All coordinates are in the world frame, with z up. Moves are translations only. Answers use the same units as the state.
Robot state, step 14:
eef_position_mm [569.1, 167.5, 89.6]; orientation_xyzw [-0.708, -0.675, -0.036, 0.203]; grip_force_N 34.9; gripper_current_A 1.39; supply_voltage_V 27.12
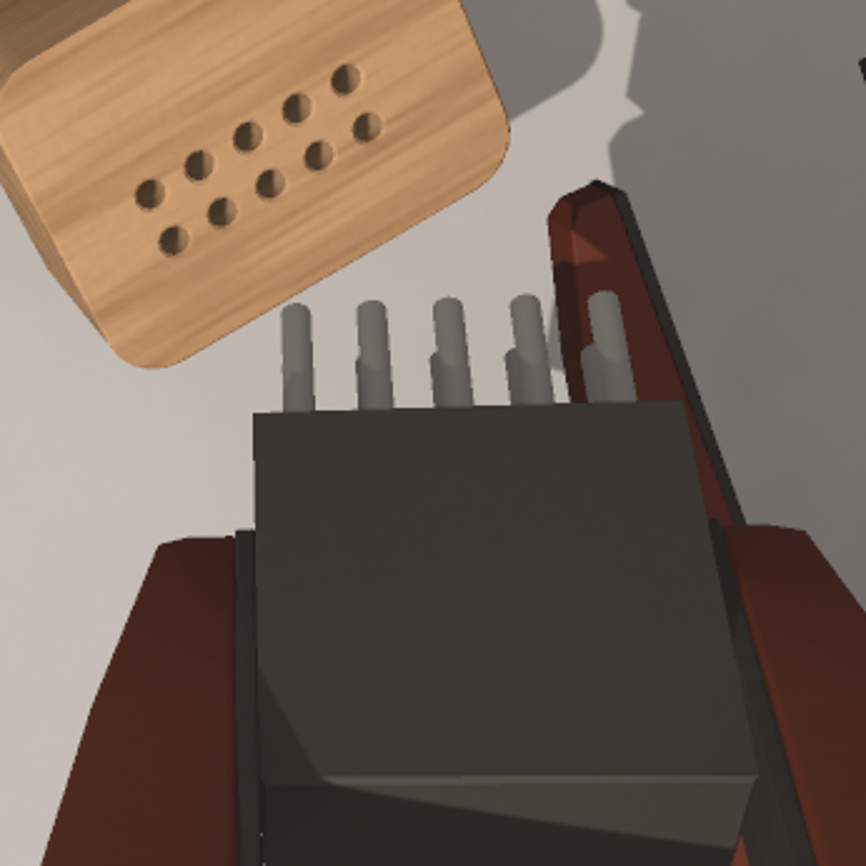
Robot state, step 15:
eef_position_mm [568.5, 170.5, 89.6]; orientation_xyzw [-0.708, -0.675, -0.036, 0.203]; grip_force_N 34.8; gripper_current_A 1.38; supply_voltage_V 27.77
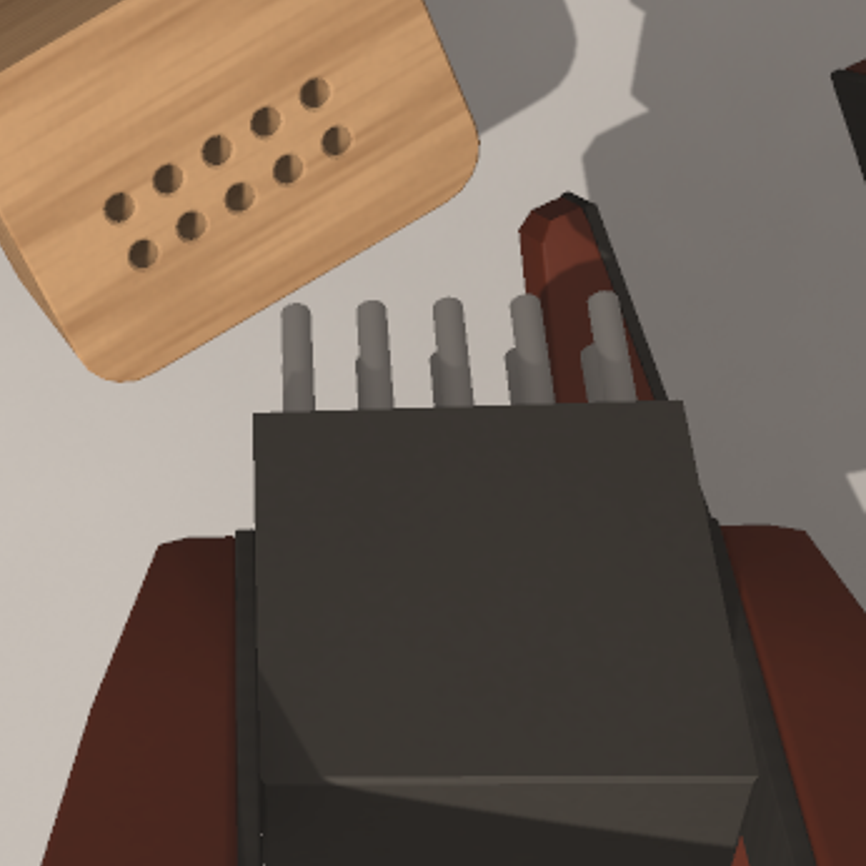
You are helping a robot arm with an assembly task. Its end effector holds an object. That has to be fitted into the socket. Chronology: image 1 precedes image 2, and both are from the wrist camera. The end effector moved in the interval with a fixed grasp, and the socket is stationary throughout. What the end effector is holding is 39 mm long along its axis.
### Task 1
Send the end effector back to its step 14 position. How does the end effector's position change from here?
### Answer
[0.6, -3.0, 0.0]
